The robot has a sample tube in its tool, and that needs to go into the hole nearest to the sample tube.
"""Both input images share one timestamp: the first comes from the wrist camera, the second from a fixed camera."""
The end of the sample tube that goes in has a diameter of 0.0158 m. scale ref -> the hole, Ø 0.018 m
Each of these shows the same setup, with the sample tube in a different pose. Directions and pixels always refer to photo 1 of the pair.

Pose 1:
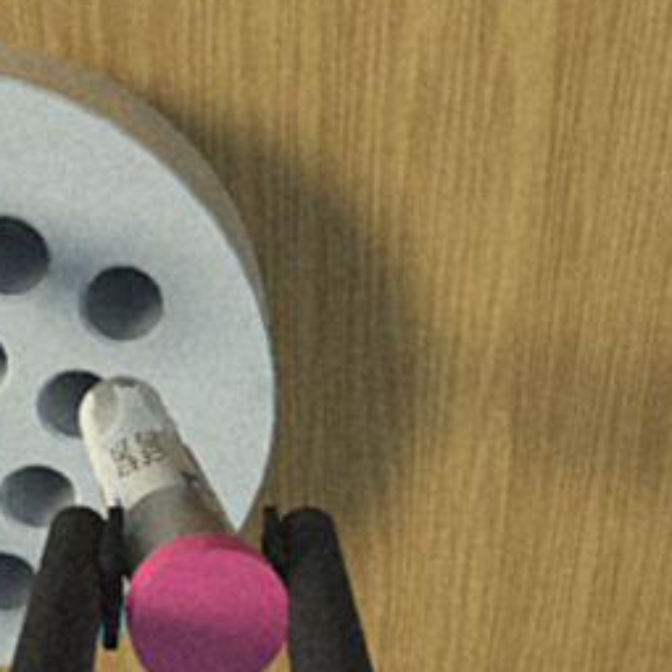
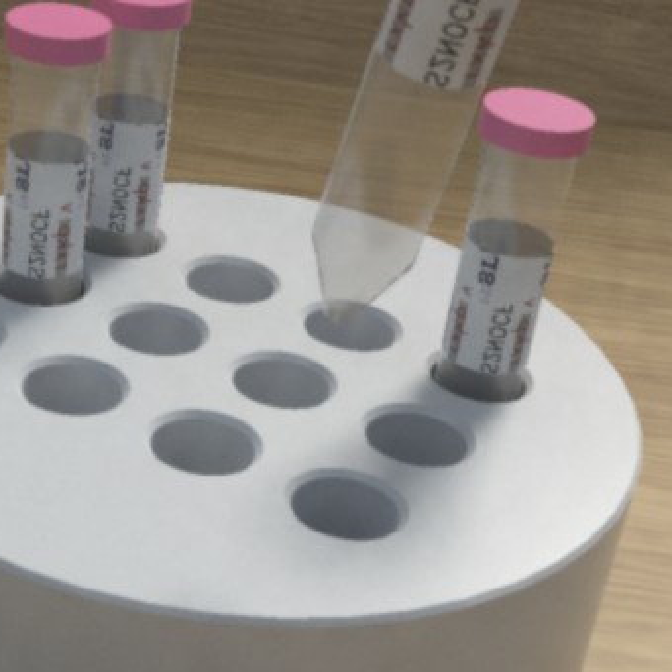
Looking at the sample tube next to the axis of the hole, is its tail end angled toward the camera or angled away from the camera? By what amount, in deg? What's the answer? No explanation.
Toward, 10°
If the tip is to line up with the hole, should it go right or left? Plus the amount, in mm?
Left, 1.1 mm
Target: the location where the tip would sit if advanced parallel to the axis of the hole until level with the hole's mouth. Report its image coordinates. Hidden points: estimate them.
(123, 333)

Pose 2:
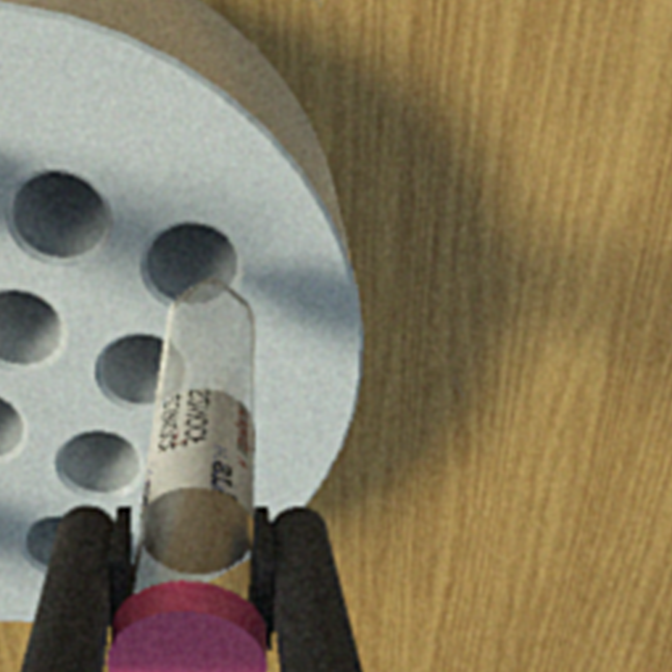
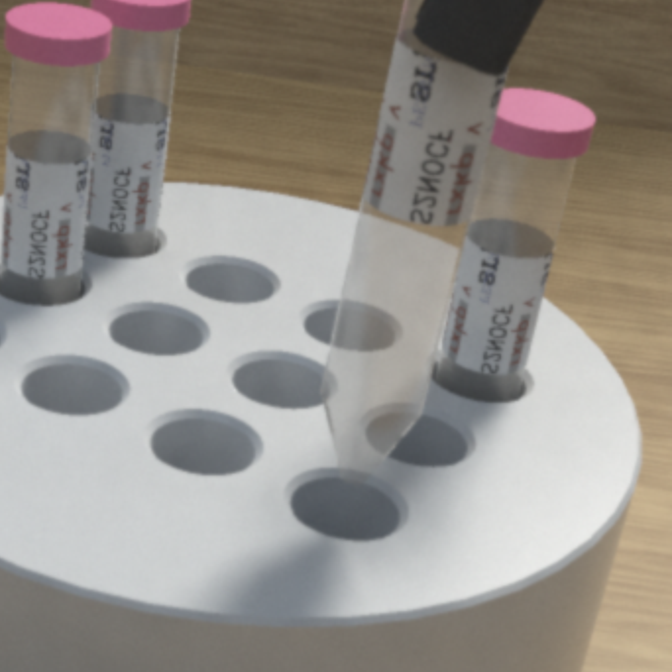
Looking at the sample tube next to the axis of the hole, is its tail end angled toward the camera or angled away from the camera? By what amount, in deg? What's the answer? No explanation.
Toward, 2°
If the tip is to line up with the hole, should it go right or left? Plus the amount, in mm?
Left, 4.1 mm
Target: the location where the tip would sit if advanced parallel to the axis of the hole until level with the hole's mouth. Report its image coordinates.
(213, 266)

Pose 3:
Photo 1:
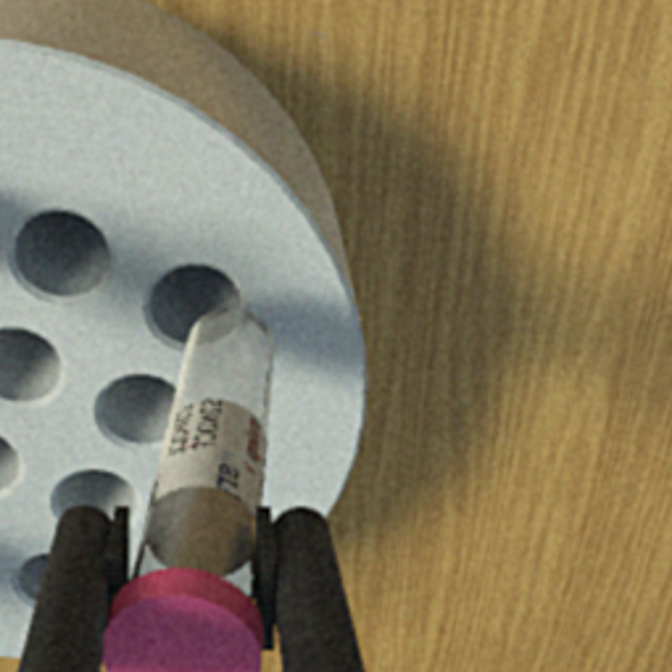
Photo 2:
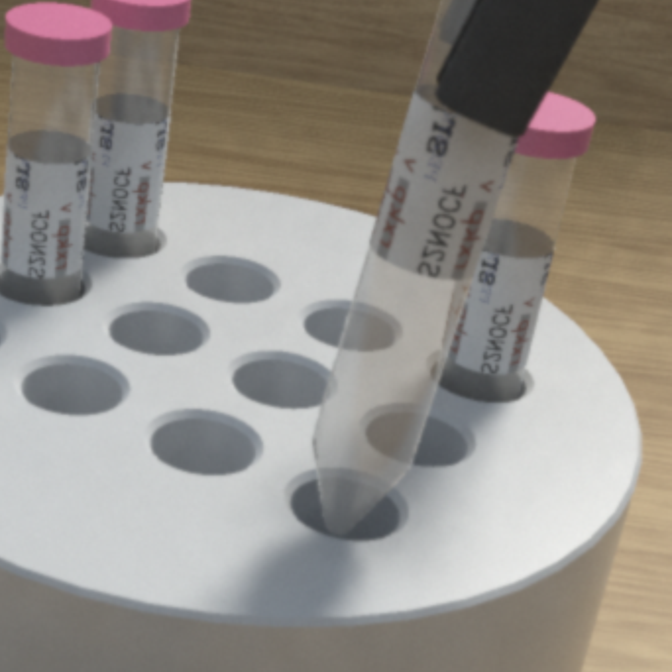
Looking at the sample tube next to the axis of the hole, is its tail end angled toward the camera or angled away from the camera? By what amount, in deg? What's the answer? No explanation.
Toward, 6°
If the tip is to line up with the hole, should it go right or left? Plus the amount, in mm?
Left, 7.9 mm
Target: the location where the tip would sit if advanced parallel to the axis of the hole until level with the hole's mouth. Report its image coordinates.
(236, 313)

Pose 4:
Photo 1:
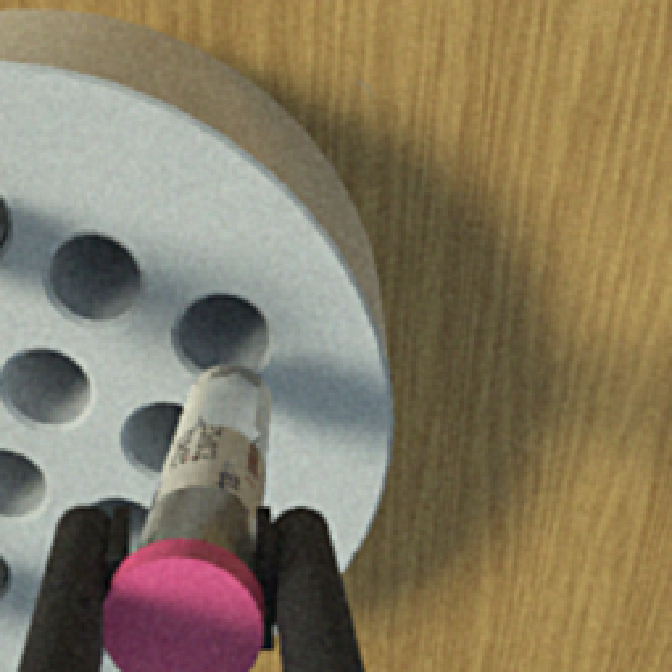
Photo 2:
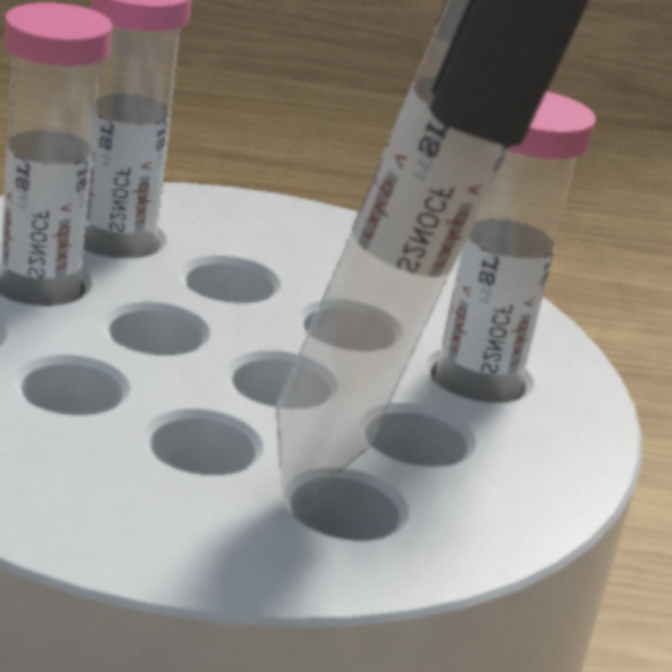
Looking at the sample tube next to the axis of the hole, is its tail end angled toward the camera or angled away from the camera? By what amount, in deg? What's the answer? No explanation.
Toward, 12°
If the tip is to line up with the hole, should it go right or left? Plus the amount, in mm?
Left, 3.6 mm
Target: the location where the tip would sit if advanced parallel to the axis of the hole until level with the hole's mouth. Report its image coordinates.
(235, 378)

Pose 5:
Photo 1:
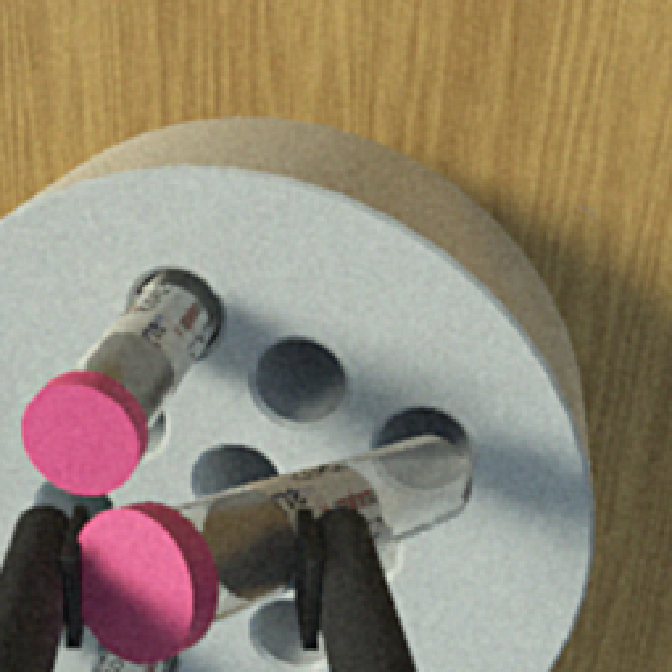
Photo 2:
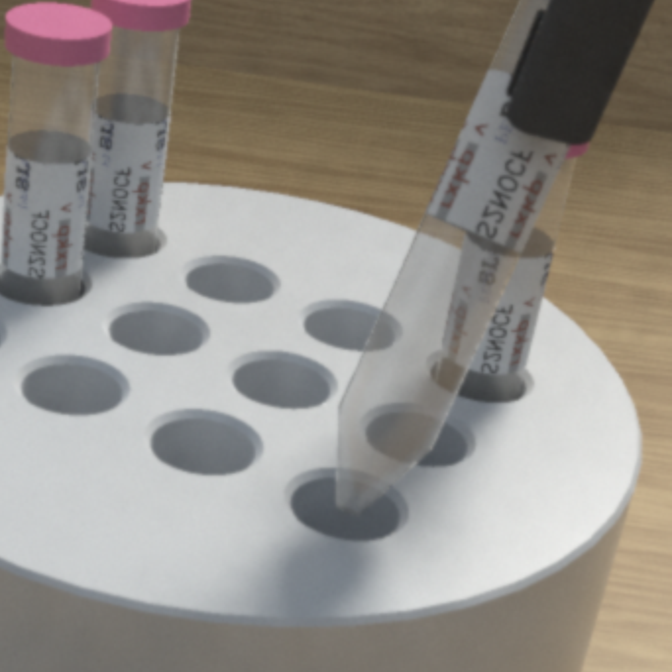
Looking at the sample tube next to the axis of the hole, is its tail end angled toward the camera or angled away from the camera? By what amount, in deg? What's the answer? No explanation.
Toward, 16°
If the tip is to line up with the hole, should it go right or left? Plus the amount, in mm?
Left, 7.9 mm
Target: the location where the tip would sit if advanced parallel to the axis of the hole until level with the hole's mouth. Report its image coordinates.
(464, 458)
